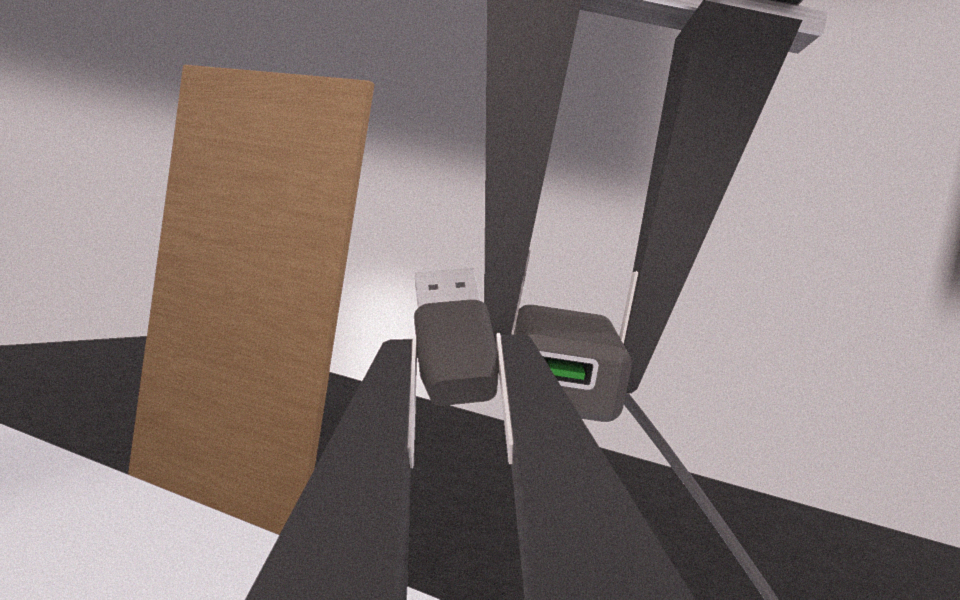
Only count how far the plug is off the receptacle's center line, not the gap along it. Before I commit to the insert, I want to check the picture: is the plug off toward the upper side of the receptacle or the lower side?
It's off toward the upper side in the picture.

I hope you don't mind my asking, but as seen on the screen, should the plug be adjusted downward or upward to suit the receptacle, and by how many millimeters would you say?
Downward, 19.7 mm

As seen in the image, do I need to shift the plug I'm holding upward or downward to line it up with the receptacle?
downward

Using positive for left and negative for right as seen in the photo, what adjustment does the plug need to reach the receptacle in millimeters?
-24.5 mm

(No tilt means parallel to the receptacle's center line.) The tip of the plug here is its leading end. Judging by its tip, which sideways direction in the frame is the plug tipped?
Left

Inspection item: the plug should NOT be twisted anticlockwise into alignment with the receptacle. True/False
True

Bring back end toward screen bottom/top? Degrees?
Toward screen top, 25°

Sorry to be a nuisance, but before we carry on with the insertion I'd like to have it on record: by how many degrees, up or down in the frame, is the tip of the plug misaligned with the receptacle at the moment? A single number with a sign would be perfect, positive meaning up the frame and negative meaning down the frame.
+25°

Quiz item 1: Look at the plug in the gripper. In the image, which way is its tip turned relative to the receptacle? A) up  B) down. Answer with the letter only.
A
